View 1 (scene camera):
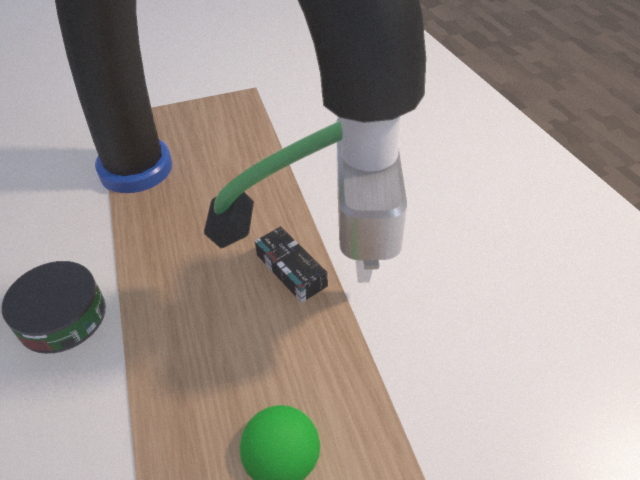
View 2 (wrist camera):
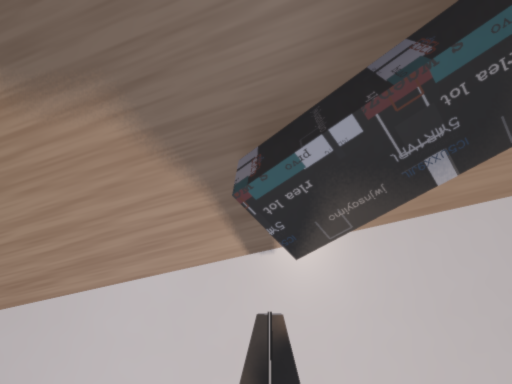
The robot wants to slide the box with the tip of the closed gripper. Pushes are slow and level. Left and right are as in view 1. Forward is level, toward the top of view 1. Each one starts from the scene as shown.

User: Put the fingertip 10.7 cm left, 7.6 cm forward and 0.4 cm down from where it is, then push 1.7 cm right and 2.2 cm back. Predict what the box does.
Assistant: It slides along with almost no turn.

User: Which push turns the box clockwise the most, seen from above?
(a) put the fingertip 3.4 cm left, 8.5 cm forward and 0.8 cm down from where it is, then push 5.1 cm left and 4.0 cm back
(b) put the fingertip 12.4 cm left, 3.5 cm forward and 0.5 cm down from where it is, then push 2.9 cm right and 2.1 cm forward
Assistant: (b)

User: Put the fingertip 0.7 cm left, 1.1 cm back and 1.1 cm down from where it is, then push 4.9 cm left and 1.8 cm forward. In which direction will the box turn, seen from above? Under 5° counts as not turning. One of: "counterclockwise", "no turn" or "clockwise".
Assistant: clockwise
